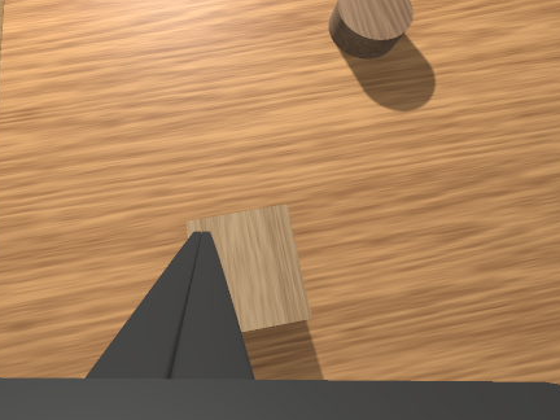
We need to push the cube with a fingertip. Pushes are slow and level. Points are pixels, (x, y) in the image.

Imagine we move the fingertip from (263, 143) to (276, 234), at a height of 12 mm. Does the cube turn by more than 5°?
Yes.
